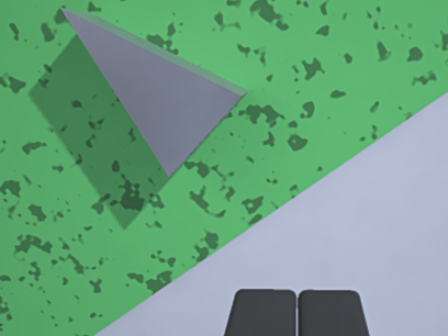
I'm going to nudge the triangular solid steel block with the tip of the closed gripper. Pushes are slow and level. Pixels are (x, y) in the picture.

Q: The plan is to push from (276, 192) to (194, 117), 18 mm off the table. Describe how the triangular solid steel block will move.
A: It slides along with almost no turn.
